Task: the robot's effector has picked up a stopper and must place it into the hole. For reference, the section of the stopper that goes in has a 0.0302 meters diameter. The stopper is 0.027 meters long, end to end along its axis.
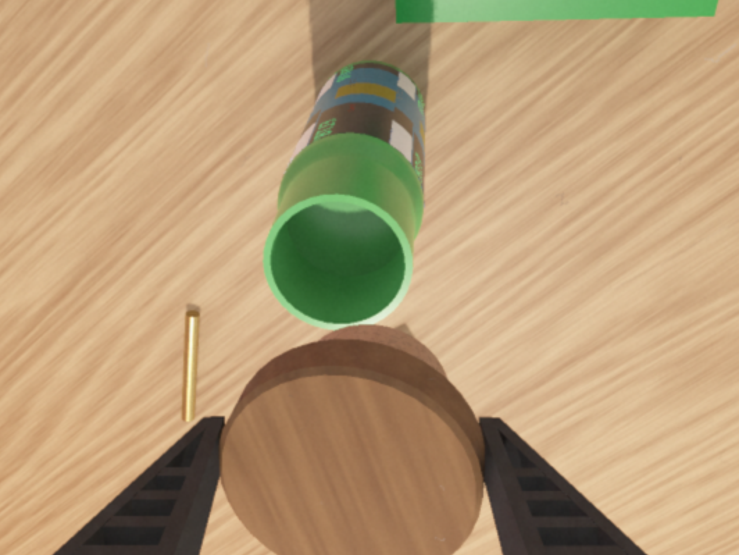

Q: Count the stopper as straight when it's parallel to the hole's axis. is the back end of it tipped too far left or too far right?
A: left

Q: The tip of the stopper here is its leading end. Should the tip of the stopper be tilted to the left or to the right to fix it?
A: The tip should be tilted to the left.

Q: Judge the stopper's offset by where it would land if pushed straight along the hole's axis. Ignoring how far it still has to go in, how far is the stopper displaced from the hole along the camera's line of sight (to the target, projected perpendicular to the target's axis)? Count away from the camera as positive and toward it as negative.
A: +2.0 mm

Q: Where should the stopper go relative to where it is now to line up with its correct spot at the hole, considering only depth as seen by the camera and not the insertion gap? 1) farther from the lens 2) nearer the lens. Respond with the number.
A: 2

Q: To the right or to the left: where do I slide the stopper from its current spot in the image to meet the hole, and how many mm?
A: To the left, 11.3 mm

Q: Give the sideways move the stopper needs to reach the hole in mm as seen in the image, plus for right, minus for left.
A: -11.3 mm
